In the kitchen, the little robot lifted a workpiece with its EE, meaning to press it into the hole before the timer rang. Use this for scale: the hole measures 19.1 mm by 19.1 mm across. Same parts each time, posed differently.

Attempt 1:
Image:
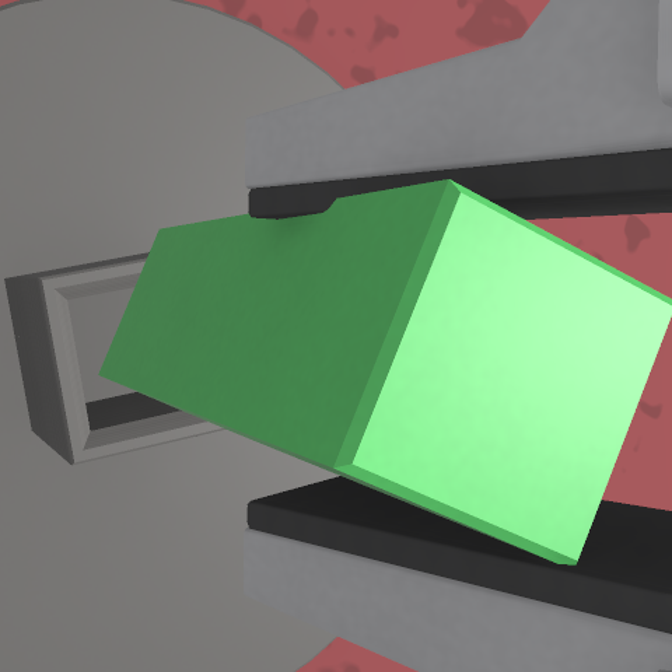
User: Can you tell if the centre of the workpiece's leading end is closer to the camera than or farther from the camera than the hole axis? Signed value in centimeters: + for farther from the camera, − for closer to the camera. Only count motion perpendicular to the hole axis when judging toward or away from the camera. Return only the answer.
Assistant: -0.36

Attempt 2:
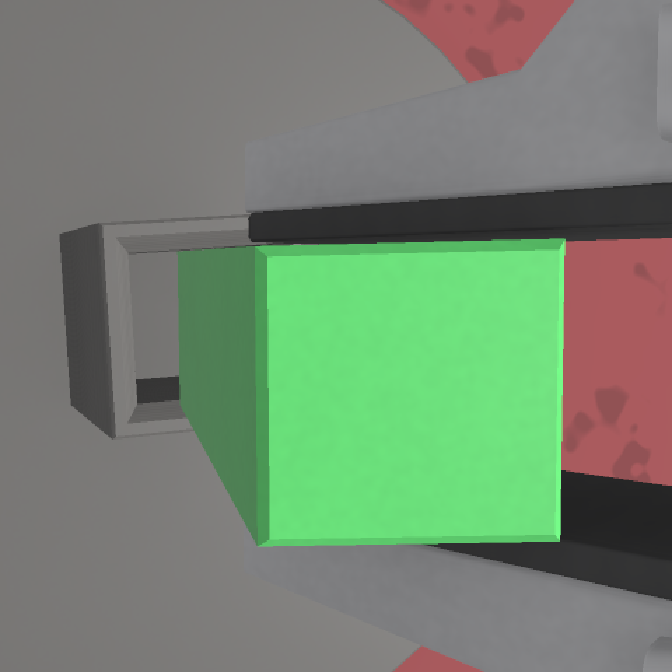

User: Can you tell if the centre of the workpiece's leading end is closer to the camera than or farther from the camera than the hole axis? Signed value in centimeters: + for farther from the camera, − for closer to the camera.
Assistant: +0.17

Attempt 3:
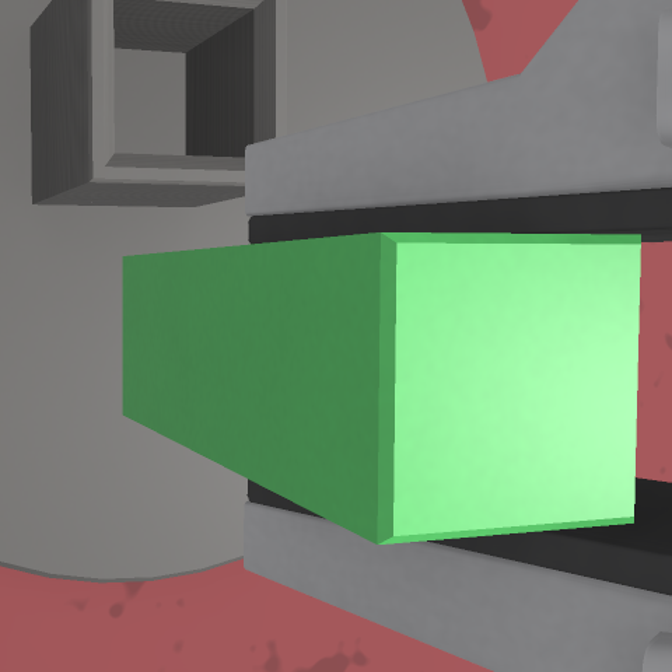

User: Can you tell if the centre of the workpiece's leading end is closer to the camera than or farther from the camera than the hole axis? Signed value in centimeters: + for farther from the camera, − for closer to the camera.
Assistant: -1.14
